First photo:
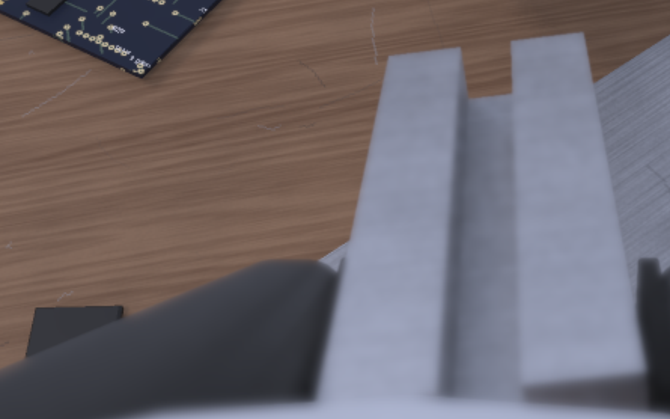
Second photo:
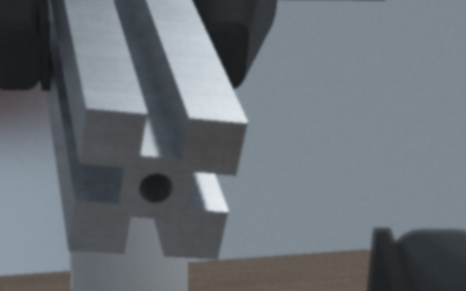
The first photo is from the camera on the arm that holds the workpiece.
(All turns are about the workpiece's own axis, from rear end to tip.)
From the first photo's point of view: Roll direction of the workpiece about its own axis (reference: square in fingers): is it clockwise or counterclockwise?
counterclockwise

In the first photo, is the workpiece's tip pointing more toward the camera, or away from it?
away

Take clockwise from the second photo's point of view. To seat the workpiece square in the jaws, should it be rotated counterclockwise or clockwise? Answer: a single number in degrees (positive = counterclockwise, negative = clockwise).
7
